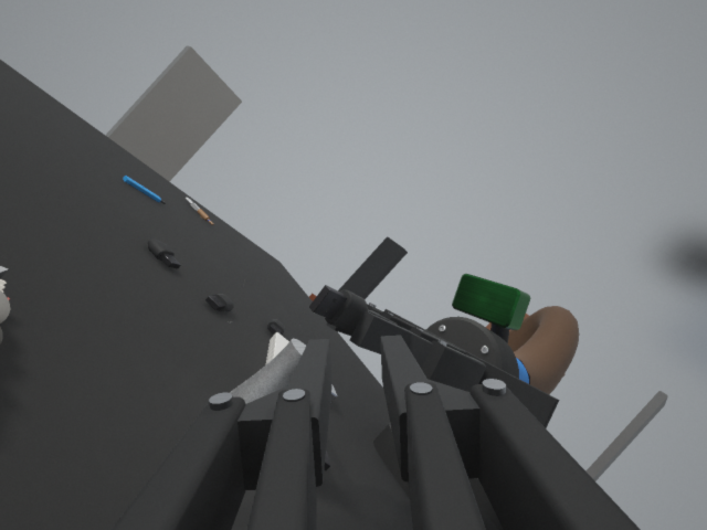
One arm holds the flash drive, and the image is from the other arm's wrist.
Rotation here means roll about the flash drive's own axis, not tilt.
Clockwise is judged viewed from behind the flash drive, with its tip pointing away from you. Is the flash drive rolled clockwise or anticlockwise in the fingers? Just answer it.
anticlockwise
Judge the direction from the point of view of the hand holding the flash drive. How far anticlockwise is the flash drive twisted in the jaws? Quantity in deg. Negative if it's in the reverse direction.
13
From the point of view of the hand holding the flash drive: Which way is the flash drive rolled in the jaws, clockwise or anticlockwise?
anticlockwise
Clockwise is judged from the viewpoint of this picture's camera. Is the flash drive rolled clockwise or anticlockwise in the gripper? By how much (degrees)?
clockwise, 13°
